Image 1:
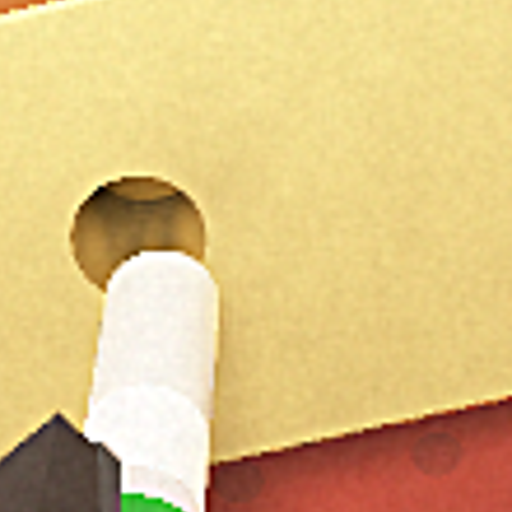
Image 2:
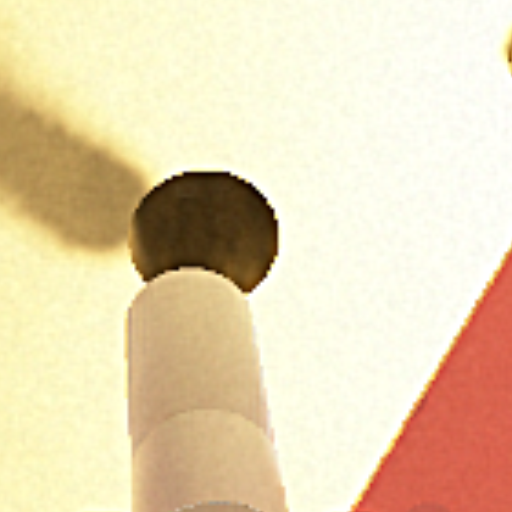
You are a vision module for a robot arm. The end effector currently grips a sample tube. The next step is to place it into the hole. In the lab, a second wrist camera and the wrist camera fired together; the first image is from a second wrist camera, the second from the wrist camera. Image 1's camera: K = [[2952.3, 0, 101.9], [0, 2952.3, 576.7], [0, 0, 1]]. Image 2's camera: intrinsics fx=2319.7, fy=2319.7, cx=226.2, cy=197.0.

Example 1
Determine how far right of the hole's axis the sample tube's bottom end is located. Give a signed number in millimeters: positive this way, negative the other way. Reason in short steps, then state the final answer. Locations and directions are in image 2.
Tip at (188, 323), hole at (204, 239)
Gap along the axis ≈ 10.6 mm
Pushed straight in, it lands at (183, 258)
Its miss has a component of 22.8 px left
Scale that way ≈ 13.71 px/mm
Offset = 22.8 / 13.71 = 1.7 mm
=> -1.7
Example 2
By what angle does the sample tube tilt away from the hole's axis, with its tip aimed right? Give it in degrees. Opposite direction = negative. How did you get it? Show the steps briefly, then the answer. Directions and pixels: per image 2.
Tip at (188, 323)
20 mm back along its center line: (203, 457)
If it were straight, that would be at (201, 468)
The difference has a component of 3.5 px right
At about 16.42 px/mm, that's 3.5 / 16.42 = 0.2 mm
Its tail end leans asin(0.2 / 20) = 1° that way, so its tip points left
=> -1
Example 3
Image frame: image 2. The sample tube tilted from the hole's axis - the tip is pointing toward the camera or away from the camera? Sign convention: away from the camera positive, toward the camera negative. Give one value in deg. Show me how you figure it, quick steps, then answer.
If it were straight, the sample tube would be seen about 26° from end-on
It's seen about 24° from end-on
Its tail end leans 26 - 24 = 2° toward the camera, so its tip points away from the camera
=> 2
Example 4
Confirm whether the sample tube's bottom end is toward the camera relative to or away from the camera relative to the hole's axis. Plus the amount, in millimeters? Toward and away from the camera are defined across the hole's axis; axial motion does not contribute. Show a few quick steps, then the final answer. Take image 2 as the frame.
Image 2: tip at (188, 323), hole at (204, 239)
Image 1: tip at (162, 297), hole at (138, 239)
Let g be the gap along the axis, d the offset away from image 2's camera, and s the offset to the right in image 2
s ≈ -1.7 mm
In image 2 it looks 5.6 mm out along the axis: 0.41 g + 0.91 d + 0.01 s = 5.6
In image 1 it looks 4.4 mm out along the axis: 0.42 g - 0.7 d - 0.58 s = 4.4
Solving: g = 10.5 mm, d = 1.4 mm
=> away, 1.4 mm
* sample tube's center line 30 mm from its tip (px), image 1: (140, 492)
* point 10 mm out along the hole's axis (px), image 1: (135, 292)
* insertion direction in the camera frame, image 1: [0.03, -0.52, 0.86]
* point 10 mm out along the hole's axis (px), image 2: (210, 299)
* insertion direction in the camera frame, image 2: [-0.05, -0.40, 0.92]
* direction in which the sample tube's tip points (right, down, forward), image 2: [-0.06, -0.36, 0.93]
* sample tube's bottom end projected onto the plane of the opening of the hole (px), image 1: (165, 240)
